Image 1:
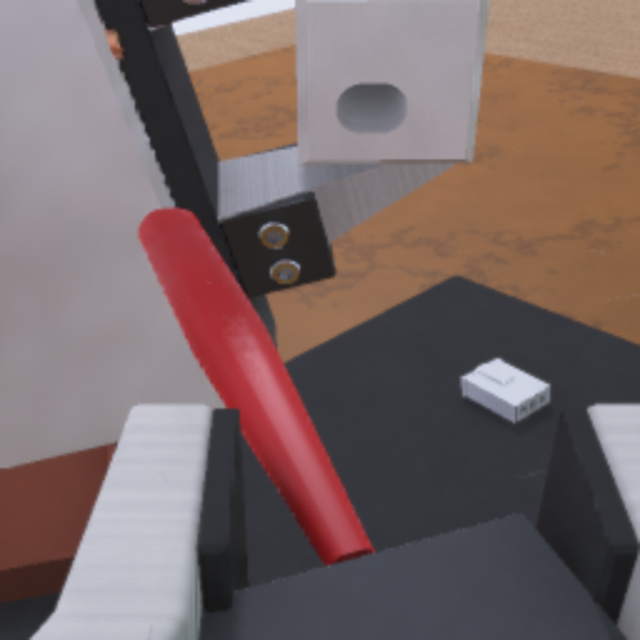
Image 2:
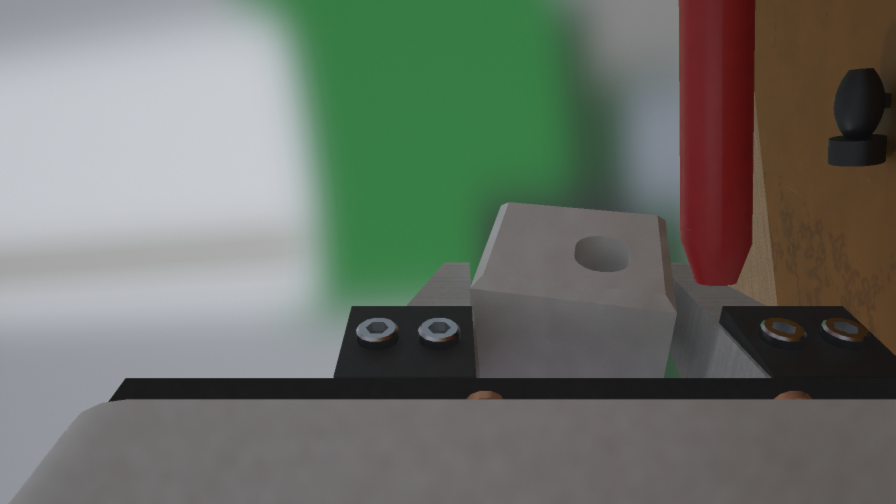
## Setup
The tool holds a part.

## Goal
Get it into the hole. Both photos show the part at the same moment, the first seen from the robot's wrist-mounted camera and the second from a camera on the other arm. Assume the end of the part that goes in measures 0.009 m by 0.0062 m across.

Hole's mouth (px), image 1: (371, 108)
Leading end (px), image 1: (163, 220)
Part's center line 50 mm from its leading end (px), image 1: (261, 397)
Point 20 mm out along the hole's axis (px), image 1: (380, 169)
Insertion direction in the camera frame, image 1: [0.00, -0.57, 0.82]
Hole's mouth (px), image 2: (602, 253)
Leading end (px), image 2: (714, 280)
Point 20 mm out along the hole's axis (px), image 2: (617, 132)
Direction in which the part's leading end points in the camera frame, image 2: [0.07, 0.98, 0.16]
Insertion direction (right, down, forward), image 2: [0.02, 0.86, 0.50]
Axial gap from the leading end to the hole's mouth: 16.5 mm
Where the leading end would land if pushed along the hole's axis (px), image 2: (686, 402)
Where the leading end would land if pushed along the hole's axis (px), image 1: (175, 168)

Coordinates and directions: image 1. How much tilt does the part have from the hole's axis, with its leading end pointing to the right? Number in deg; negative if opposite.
-19

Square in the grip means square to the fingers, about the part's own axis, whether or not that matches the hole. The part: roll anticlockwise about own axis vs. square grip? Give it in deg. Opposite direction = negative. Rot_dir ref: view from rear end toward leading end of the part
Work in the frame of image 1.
1

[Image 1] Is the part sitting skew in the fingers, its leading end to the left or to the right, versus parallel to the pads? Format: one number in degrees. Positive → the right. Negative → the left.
-19

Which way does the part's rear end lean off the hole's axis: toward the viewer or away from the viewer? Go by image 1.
Toward

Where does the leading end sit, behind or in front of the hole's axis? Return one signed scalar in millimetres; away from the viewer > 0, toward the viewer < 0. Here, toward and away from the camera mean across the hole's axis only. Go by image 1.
12.8

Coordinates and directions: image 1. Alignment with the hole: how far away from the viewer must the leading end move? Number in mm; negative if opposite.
-12.8
